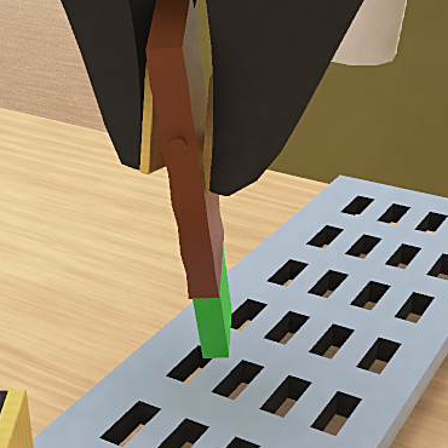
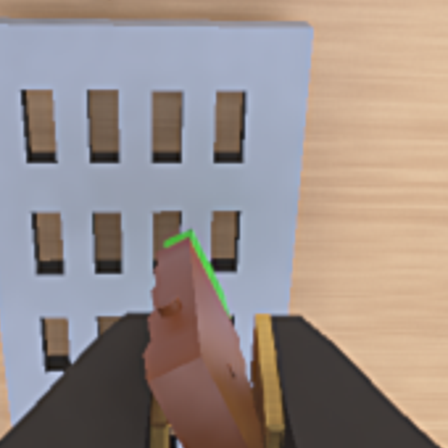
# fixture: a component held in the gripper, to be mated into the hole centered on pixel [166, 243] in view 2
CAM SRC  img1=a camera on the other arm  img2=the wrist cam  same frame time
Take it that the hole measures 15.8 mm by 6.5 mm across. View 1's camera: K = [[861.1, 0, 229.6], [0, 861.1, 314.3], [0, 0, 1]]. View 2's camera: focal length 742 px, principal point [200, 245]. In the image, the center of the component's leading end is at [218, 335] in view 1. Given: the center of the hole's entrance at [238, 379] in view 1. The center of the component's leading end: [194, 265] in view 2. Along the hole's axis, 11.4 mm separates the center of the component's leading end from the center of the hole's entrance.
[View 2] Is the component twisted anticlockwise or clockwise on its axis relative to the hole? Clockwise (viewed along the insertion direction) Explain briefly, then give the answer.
Across its tip, its midline runs from [182, 271] to [207, 259]
Matched to the hole, that would run from [180, 265] to [208, 266]
So it's rolled about 27° anticlockwise
So: anticlockwise
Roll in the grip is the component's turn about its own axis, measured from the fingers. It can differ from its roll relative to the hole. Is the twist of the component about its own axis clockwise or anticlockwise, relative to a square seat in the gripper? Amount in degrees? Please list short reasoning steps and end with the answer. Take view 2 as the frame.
Across its tip, its midline runs from [182, 271] to [207, 259]
Square in the fingers, that would run from [180, 265] to [208, 266]
So it's rolled about 27° anticlockwise
So: 27° anticlockwise
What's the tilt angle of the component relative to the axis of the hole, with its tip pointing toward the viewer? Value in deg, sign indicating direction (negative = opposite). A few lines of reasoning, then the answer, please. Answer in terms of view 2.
If it were straight, the component would be seen about 28° from end-on
It's seen about 14° from end-on
Its tail end leans 28 - 14 = 14° toward the viewer, so its tip points away from the viewer
So: -14
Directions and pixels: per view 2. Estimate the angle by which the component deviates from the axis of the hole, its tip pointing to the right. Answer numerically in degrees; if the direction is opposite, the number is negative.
1
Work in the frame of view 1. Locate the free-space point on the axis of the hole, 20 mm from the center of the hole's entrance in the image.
[239, 311]
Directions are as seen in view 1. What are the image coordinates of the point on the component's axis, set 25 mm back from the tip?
[206, 259]
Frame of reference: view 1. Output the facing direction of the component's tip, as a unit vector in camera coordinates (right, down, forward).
[0.09, 0.69, 0.72]
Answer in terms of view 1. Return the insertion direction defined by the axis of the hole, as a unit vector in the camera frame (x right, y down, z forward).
[0.00, 0.85, 0.53]
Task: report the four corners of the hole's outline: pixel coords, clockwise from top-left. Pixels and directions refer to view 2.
[152, 211], [181, 211], [180, 273], [152, 273]
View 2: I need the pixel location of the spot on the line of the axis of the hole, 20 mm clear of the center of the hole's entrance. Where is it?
[169, 287]
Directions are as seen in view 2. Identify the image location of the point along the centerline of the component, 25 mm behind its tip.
[198, 298]
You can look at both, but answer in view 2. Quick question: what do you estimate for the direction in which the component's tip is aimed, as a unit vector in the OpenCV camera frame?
[-0.04, -0.21, 0.98]
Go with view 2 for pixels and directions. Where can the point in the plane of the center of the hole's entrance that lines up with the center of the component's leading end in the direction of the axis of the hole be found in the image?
[191, 242]
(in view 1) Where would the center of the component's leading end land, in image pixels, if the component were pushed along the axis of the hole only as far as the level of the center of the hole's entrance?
[218, 372]
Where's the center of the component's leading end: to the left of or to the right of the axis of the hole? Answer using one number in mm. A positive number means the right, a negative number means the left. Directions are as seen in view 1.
-5.0
